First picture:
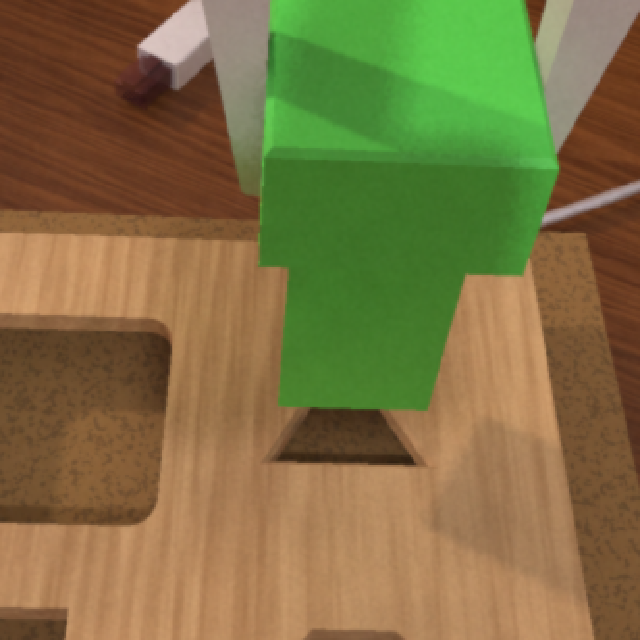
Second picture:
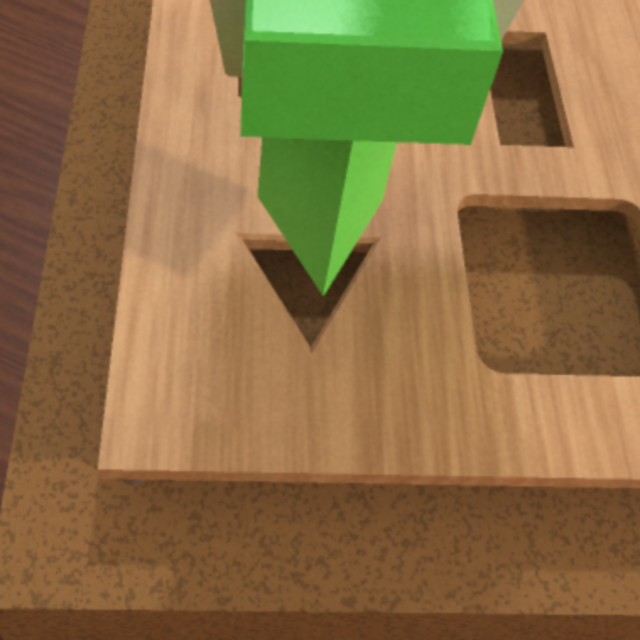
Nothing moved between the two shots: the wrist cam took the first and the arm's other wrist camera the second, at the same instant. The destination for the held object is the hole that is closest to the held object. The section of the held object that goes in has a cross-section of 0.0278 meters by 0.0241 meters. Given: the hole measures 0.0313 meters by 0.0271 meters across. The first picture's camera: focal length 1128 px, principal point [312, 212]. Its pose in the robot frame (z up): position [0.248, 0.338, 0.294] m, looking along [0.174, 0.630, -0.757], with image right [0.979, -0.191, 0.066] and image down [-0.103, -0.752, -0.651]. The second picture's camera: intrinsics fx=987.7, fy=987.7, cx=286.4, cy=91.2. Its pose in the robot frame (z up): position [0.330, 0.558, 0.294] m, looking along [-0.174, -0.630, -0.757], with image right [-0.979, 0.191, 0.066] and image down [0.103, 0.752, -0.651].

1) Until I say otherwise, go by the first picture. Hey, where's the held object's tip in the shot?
[351, 371]

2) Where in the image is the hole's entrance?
[348, 421]

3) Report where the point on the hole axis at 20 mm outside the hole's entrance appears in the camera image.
[357, 366]

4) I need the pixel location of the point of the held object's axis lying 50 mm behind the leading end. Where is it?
[381, 197]

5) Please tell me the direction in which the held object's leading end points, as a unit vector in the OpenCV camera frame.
[-0.07, 0.65, 0.76]

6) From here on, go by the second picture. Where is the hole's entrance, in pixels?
[309, 272]

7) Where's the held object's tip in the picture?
[321, 229]

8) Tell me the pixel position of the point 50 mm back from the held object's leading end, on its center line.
[347, 76]

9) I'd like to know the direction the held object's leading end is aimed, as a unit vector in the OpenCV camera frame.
[-0.07, 0.65, 0.76]

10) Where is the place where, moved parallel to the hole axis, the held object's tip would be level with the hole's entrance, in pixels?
[313, 272]

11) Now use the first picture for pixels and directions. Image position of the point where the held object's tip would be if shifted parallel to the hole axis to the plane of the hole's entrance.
[342, 420]

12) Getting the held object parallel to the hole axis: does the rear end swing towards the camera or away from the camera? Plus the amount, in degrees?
0°

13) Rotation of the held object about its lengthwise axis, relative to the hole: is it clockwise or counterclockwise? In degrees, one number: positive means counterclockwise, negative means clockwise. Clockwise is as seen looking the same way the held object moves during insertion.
0
